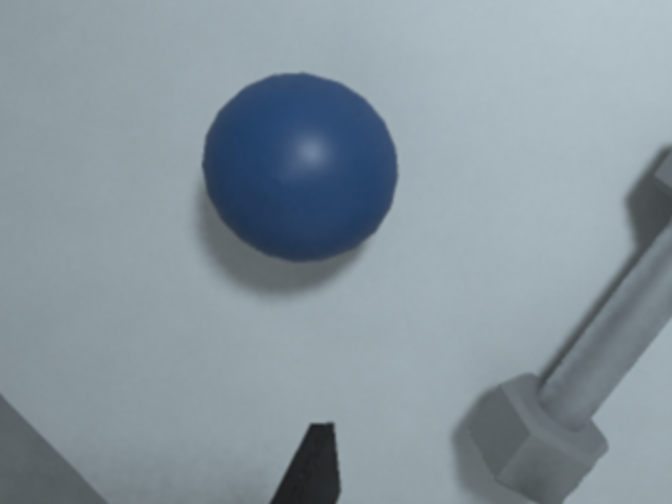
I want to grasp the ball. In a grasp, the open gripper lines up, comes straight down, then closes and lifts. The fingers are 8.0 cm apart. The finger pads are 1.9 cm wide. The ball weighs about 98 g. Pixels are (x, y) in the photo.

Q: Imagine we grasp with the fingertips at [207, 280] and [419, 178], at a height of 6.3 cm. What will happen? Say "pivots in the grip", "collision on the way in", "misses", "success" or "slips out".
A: slips out
